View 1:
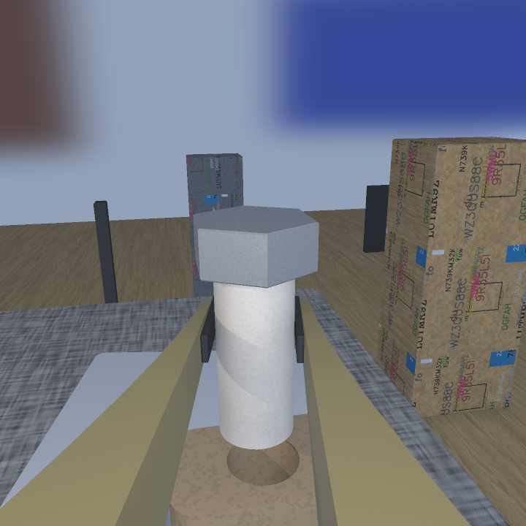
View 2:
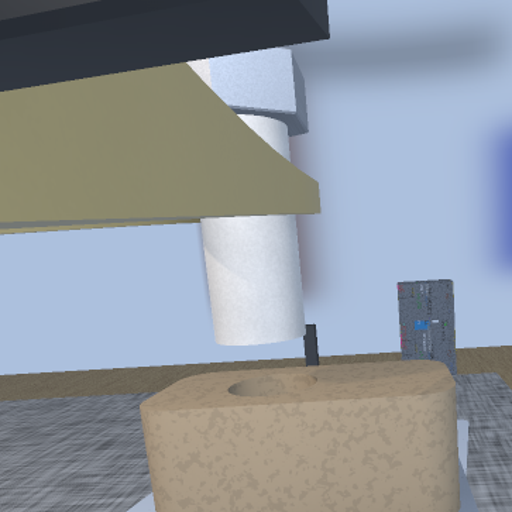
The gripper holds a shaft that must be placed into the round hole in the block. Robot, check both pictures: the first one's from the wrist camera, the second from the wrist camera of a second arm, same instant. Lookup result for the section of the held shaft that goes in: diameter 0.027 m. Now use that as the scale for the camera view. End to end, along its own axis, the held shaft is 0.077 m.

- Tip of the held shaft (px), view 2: [261, 337]
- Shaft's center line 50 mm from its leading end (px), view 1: [254, 297]
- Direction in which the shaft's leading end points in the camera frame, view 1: [0.01, 0.95, 0.31]
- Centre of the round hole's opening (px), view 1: [263, 458]
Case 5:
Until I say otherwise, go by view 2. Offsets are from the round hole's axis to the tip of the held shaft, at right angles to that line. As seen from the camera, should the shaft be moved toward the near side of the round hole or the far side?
near
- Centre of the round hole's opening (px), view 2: [273, 384]
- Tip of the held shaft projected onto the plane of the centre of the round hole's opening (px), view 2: [266, 383]
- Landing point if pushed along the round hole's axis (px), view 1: [256, 457]
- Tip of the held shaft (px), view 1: [256, 424]
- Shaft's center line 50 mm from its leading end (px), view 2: [243, 168]
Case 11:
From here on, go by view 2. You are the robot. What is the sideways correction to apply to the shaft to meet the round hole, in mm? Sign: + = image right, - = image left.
+2.0 mm
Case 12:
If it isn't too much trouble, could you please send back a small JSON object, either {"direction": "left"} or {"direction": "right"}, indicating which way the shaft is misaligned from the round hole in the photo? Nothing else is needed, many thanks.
{"direction": "left"}
